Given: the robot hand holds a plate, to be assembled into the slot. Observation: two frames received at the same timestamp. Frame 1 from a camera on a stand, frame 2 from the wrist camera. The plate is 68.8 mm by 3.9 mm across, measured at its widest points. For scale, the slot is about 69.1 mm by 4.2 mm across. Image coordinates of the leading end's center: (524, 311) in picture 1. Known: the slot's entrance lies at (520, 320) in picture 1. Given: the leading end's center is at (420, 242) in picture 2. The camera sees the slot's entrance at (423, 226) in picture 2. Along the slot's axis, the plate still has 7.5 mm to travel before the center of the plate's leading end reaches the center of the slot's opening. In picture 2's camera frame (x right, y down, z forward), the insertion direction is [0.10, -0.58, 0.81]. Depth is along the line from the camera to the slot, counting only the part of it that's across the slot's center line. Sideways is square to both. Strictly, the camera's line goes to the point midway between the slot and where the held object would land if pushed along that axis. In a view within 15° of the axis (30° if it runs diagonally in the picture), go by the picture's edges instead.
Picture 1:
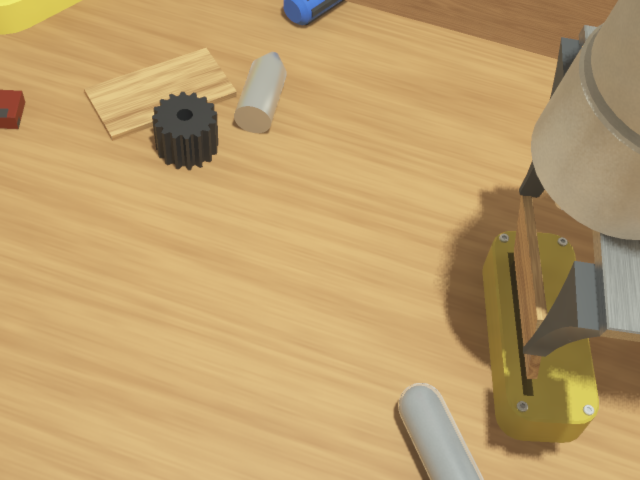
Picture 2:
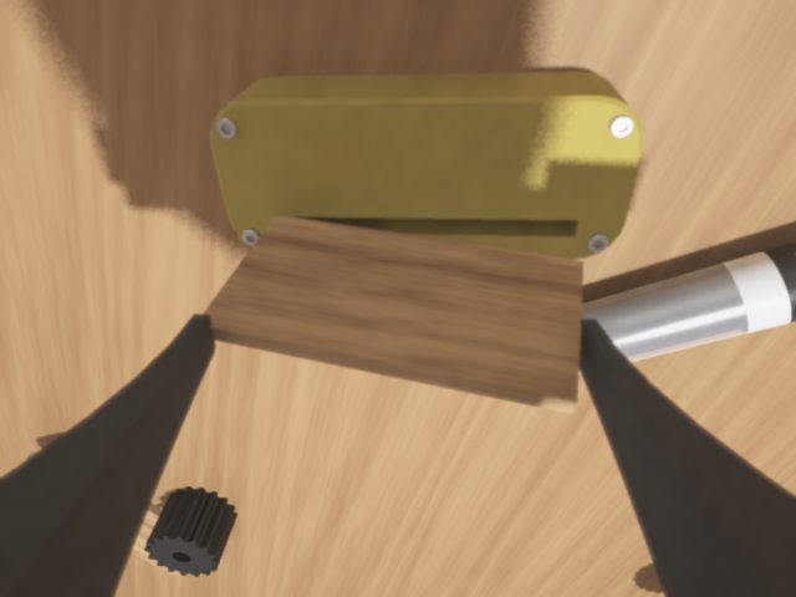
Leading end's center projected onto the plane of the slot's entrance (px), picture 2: (423, 226)

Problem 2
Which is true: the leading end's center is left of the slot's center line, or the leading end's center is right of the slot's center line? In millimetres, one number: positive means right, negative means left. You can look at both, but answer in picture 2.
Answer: 0
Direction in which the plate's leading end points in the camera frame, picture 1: [0.06, 0.70, 0.71]
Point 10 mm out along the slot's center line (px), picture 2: (420, 248)
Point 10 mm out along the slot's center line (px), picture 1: (526, 308)

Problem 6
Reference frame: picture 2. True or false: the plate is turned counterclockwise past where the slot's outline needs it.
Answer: False
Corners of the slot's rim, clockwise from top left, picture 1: (507, 252), (517, 252), (533, 396), (523, 395)
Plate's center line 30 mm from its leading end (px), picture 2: (382, 341)
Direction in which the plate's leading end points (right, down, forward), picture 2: [0.26, -0.67, 0.69]
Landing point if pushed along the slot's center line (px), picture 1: (519, 320)

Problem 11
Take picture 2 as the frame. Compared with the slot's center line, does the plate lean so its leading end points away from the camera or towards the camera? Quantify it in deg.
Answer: Towards, 9°

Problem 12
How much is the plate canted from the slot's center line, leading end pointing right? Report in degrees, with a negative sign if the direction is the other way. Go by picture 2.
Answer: 8

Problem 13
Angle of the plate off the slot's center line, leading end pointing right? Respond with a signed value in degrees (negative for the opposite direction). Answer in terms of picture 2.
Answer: 8
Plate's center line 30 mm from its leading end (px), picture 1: (532, 261)

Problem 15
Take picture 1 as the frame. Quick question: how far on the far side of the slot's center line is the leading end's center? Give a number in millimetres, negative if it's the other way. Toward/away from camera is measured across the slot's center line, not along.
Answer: 0

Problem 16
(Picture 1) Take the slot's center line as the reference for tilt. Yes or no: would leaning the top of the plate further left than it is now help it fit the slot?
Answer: no

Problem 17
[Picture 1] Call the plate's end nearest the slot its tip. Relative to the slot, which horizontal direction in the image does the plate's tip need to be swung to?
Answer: Left

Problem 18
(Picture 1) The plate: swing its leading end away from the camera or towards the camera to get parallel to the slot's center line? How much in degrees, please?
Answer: Away, 5°

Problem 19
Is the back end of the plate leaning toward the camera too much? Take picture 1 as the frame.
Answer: No
